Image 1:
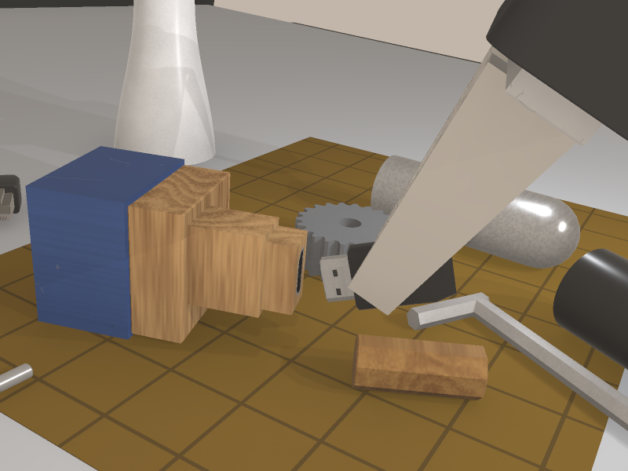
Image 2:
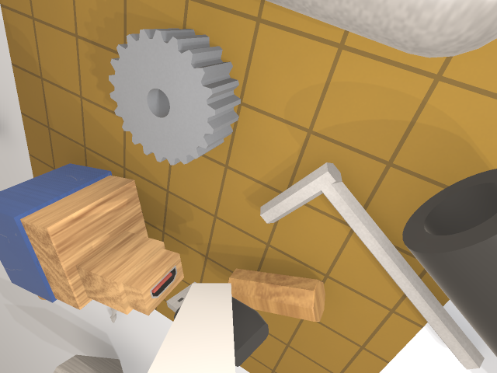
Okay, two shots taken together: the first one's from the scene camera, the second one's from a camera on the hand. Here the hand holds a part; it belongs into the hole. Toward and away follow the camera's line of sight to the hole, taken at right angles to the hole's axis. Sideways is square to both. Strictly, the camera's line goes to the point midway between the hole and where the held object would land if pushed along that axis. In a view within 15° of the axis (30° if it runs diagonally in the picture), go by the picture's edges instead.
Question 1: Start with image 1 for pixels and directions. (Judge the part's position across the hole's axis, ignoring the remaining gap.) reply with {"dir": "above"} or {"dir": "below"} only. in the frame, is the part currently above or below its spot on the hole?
{"dir": "below"}
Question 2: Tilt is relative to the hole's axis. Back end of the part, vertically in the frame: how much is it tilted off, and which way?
16°, up
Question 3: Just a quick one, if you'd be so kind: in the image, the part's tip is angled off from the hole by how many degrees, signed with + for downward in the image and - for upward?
+16°
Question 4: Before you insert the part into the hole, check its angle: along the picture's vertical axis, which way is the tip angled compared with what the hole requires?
Down
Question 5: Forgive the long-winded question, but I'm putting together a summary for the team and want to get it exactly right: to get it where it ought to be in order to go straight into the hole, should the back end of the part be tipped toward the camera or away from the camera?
Away
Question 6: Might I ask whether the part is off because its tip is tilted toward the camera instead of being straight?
No
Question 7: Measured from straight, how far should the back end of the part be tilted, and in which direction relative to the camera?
3°, away from the camera
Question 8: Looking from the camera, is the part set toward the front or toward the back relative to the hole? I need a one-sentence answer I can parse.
It is set toward the front.
